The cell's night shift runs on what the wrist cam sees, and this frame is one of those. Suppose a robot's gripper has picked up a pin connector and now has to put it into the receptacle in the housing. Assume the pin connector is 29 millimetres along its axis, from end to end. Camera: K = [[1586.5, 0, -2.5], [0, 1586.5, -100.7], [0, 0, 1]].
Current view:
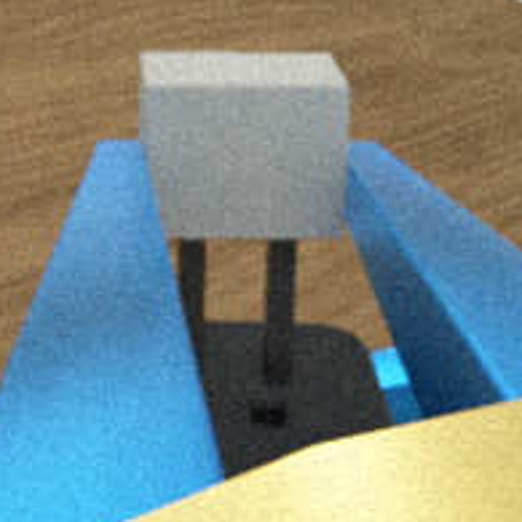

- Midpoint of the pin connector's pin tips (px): (232, 376)
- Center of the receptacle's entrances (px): (227, 412)
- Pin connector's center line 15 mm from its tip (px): (237, 222)
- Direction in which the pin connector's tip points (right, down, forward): [0.00, 0.98, 0.20]
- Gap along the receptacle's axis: 6 mm
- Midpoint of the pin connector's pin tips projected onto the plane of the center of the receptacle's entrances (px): (230, 437)
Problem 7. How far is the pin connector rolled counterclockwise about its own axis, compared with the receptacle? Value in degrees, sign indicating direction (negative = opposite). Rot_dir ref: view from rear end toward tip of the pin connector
3
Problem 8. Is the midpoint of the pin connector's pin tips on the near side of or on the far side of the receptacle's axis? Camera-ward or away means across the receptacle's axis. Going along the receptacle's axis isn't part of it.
Near side
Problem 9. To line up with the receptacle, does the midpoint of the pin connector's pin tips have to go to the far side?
Yes
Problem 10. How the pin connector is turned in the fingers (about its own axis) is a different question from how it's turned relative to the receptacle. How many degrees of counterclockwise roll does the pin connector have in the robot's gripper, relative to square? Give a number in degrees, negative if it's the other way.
0
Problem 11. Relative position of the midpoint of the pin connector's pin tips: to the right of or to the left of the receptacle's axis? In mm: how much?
0 mm
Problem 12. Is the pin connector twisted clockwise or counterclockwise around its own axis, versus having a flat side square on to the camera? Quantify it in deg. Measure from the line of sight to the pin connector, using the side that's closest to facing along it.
Counterclockwise, 8°
